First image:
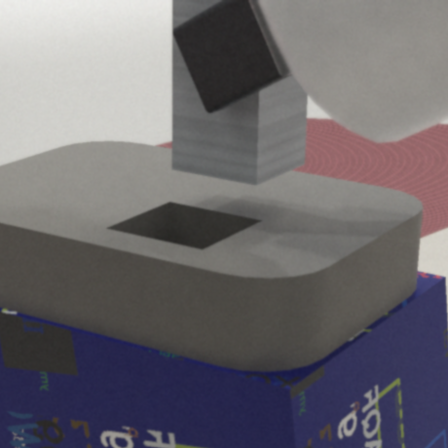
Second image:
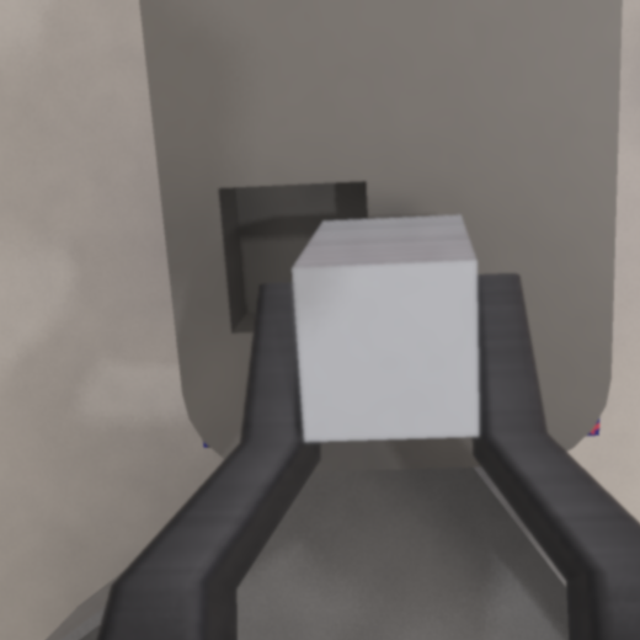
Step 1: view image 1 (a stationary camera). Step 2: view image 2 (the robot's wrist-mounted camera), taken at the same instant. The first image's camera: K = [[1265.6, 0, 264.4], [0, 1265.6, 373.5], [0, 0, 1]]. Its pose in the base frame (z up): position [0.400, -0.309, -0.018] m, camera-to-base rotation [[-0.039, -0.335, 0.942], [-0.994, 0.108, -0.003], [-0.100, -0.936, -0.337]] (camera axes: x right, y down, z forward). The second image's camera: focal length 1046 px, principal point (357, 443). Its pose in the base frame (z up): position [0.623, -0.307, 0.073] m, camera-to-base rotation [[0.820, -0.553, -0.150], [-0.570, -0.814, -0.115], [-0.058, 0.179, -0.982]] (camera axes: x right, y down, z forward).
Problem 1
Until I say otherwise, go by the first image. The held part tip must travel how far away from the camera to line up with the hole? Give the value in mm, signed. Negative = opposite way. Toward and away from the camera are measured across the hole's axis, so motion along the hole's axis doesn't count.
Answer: -9.4
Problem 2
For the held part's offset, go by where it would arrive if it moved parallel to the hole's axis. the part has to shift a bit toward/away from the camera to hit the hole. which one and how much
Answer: toward, 9.4 mm
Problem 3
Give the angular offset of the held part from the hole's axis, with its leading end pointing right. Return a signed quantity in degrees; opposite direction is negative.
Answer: 0.1
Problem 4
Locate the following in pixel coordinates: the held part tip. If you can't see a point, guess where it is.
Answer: (239, 167)
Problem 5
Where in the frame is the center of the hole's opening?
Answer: (185, 224)
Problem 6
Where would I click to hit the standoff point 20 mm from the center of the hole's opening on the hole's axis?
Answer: (186, 105)
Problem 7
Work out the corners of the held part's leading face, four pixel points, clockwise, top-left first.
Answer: (171, 169), (223, 150), (304, 164), (256, 185)
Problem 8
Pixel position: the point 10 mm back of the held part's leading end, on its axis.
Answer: (240, 109)
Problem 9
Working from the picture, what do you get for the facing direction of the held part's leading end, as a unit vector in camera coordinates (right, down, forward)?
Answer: [-0.03, 0.91, 0.41]
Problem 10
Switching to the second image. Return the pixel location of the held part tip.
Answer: (394, 286)
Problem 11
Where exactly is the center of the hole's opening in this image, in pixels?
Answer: (297, 259)
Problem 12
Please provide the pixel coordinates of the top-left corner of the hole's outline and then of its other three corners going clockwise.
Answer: (218, 188), (366, 181), (373, 327), (231, 333)
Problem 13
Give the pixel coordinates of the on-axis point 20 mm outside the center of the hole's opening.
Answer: (278, 287)
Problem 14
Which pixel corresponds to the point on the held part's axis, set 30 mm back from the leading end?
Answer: (388, 343)
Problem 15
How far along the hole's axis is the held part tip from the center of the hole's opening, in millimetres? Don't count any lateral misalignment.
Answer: 7.5 mm
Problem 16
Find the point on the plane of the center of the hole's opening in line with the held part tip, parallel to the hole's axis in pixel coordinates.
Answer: (395, 275)
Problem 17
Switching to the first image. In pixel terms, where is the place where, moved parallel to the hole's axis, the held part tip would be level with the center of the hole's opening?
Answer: (238, 209)
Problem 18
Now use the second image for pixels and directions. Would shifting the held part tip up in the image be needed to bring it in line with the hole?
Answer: Yes
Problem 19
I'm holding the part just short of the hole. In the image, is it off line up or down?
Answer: down
